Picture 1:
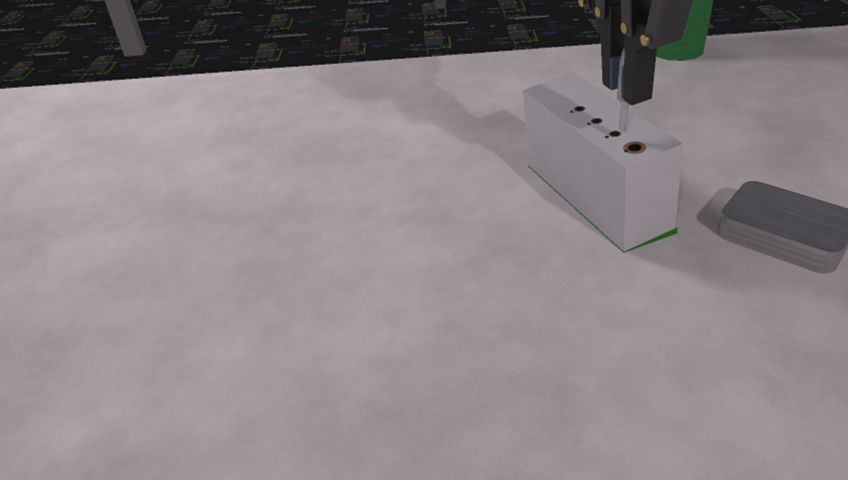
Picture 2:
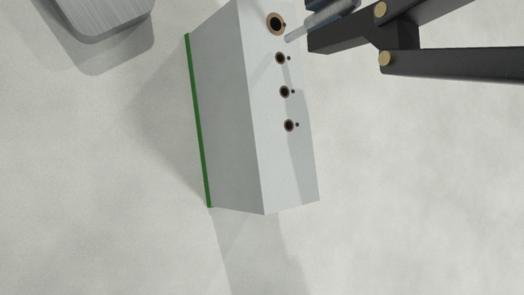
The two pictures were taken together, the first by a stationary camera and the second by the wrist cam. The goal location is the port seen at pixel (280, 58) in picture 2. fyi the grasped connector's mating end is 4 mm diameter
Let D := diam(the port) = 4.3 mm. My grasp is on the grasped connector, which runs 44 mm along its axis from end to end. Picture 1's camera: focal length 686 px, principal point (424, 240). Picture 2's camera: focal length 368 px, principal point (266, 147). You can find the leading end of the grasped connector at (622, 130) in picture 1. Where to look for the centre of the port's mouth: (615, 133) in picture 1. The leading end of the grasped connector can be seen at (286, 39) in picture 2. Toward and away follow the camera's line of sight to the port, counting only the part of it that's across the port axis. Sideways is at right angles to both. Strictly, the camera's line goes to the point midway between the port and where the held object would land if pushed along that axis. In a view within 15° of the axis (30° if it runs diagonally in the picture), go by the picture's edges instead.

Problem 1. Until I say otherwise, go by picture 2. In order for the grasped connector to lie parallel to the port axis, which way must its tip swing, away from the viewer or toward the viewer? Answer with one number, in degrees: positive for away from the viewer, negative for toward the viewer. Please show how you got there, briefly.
If it were straight, the grasped connector would be seen about 42° from end-on
It's seen about 40° from end-on
Its rear end leans 42 - 40 = 2° toward the viewer, so its tip points away from the viewer
Answer: -2
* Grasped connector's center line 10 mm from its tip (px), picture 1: (624, 112)
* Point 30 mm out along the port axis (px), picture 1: (615, 81)
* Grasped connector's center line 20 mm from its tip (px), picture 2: (314, 23)
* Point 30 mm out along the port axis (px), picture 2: (324, 38)
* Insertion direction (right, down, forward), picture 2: [-0.56, 0.06, 0.83]
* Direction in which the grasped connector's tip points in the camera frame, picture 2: [-0.52, 0.07, 0.85]
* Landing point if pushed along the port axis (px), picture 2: (279, 43)
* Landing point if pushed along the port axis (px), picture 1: (622, 140)

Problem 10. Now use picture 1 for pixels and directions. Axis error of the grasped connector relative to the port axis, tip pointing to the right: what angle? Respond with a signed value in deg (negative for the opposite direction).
-3
